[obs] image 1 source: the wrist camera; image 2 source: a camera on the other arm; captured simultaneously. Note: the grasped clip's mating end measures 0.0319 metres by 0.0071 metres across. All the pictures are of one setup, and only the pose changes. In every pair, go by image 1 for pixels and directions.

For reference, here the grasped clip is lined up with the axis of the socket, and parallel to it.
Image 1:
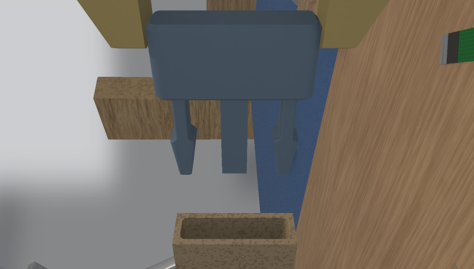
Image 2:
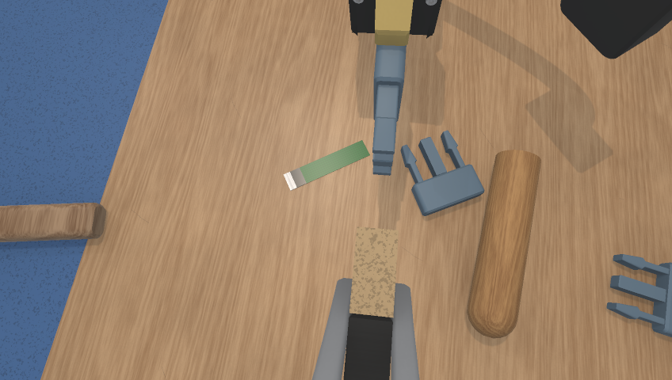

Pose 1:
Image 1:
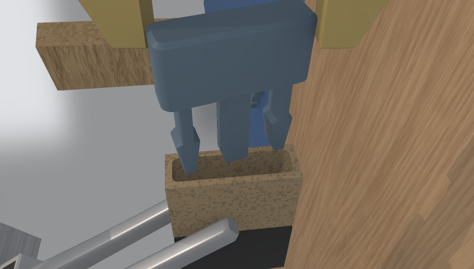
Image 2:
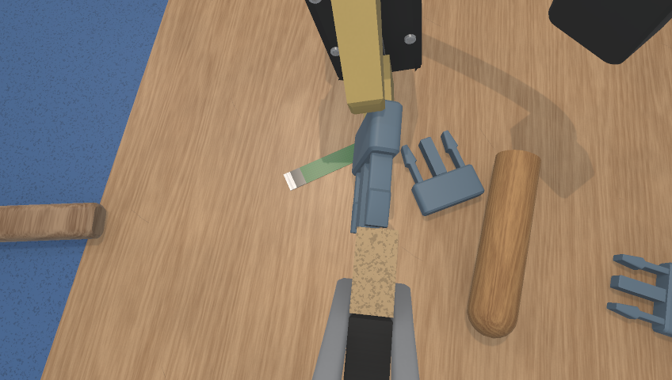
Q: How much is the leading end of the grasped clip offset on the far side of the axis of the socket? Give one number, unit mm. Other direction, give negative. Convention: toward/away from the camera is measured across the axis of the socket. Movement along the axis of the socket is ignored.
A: 3.6

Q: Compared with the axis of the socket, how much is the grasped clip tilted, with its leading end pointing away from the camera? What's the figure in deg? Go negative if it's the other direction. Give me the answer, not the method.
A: 0

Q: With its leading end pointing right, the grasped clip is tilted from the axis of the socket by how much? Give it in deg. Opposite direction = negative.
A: 0

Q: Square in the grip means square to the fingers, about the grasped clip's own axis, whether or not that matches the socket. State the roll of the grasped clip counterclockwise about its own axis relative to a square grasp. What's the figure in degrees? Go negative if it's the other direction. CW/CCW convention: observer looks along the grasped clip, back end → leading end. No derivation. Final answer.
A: 21
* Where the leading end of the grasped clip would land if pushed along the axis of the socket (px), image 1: (232, 155)
